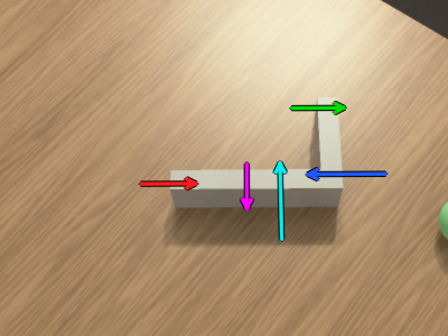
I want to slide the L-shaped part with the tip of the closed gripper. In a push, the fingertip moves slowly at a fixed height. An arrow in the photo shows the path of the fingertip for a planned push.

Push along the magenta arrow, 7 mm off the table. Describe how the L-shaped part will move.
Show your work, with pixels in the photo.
The push goes from [246, 163] to [246, 208].
In the photo, it goes mostly down.
The center of mass is at [280, 173]. Projected to the push's height, it's at [279, 178].
The push's line passes left of the center of mass.
Pushing down, left of the center of mass, turns it counterclockwise.
Answer: It slides, and turns counterclockwise by about 20° (seen from above).
